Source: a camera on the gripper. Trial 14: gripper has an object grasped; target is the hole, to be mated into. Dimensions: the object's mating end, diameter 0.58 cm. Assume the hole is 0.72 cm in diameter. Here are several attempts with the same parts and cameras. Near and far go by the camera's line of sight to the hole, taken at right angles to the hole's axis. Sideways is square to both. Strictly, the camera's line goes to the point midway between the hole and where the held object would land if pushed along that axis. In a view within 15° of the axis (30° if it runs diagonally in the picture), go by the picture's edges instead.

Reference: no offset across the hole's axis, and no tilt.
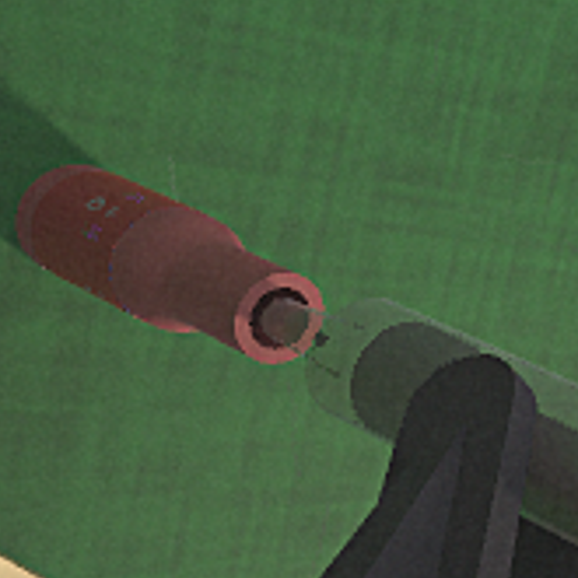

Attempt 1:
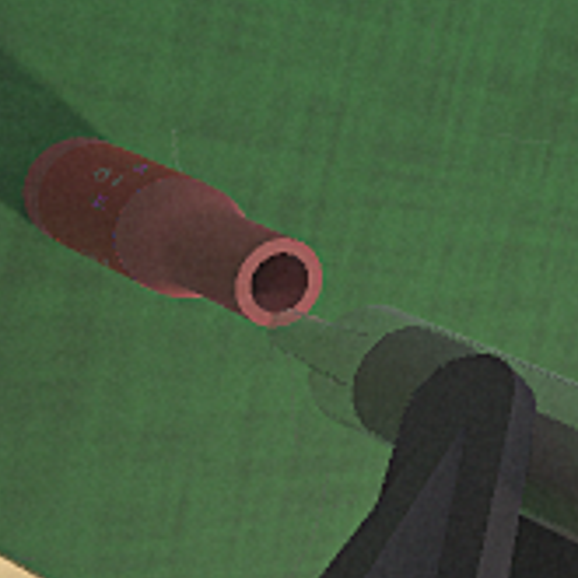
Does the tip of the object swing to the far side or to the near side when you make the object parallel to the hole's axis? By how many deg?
2° to the near side
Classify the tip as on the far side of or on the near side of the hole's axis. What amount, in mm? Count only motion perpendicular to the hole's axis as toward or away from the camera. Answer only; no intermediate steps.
1 mm to the near side
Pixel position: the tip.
[286, 329]
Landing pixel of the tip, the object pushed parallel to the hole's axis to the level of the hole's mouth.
[254, 313]

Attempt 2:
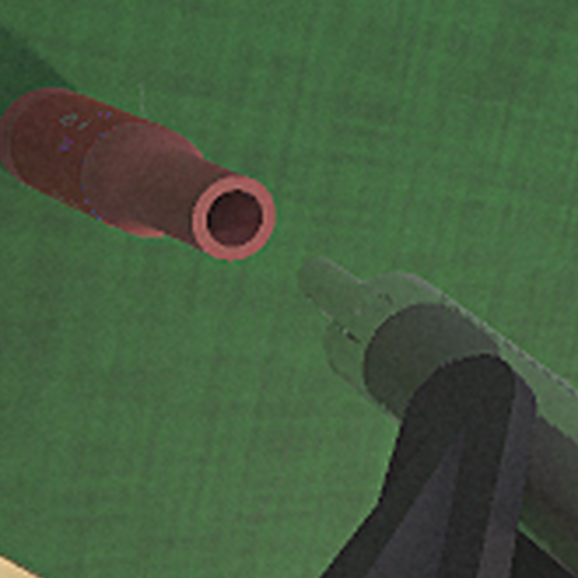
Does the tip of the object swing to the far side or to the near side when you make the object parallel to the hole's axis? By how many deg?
2° to the near side
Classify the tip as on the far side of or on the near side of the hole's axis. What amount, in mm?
3 mm to the near side
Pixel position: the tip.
[315, 276]
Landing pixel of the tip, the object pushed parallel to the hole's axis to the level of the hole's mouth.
[203, 225]

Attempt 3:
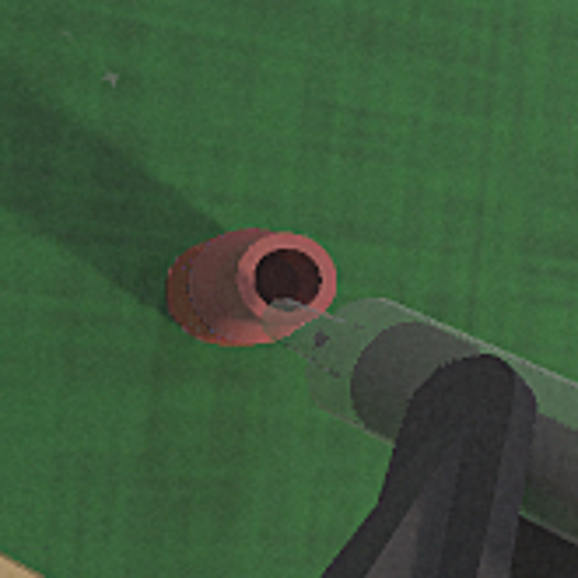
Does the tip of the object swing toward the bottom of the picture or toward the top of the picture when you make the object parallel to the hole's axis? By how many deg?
17° down
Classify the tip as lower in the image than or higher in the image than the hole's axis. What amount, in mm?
5 mm lower
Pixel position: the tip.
[281, 318]
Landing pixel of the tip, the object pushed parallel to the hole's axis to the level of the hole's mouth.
[275, 319]

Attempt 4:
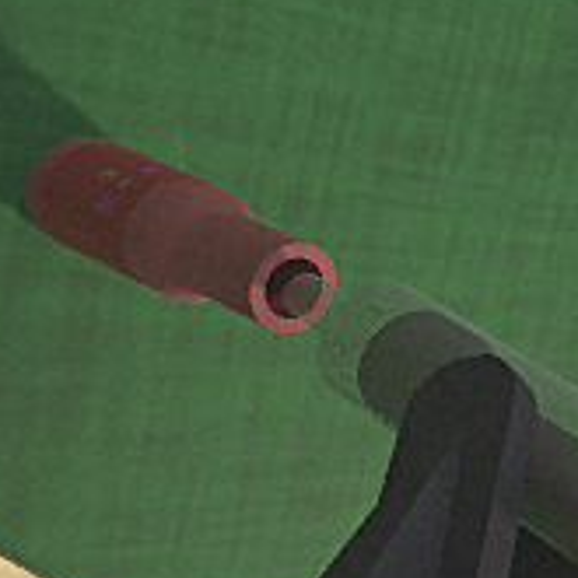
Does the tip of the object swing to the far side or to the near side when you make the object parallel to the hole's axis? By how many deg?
2° to the near side
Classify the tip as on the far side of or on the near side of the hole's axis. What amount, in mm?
0 mm
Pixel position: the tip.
[302, 292]
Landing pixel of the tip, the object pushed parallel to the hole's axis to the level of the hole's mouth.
[292, 288]
